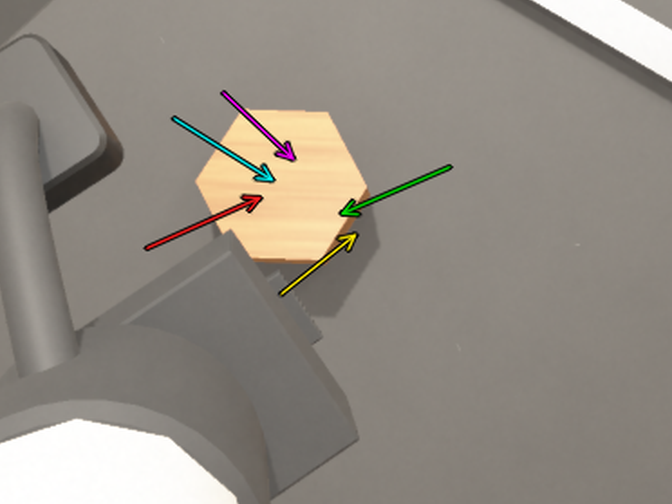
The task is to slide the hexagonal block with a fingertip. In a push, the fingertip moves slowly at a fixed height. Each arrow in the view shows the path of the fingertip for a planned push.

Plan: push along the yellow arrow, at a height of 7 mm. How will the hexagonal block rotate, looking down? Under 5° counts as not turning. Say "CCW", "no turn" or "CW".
CCW

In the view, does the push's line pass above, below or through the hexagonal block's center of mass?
Below it

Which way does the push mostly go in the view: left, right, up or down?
right

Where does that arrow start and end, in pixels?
From (281, 293) to (355, 235)
